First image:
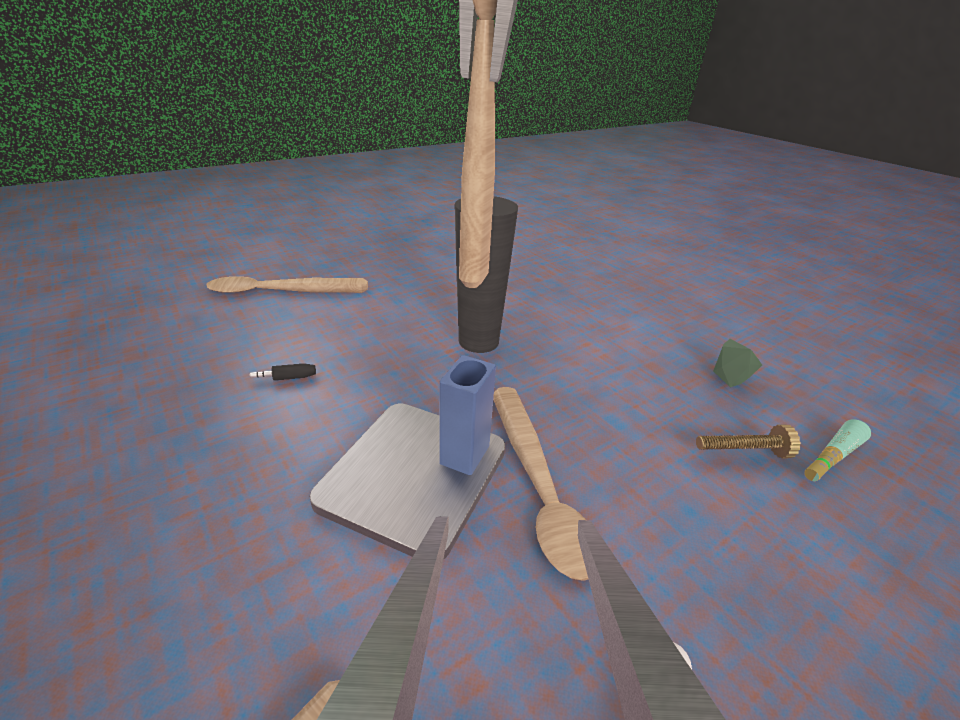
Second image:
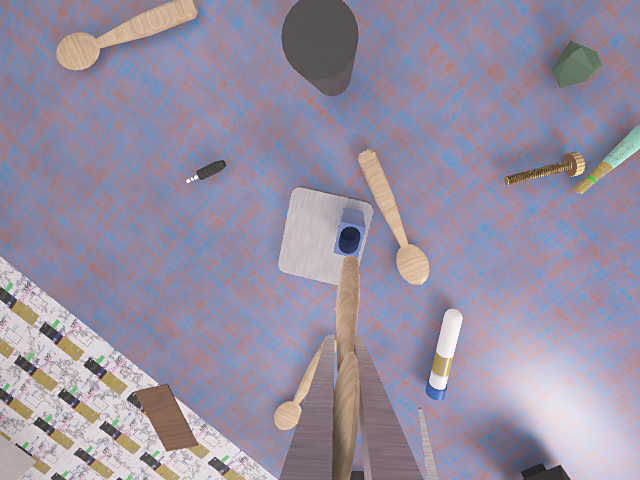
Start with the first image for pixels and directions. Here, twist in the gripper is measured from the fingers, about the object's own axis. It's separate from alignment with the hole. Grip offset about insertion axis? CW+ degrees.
+12°
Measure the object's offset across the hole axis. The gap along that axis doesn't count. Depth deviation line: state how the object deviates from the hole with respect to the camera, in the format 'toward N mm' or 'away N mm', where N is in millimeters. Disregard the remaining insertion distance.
toward 1.5 mm
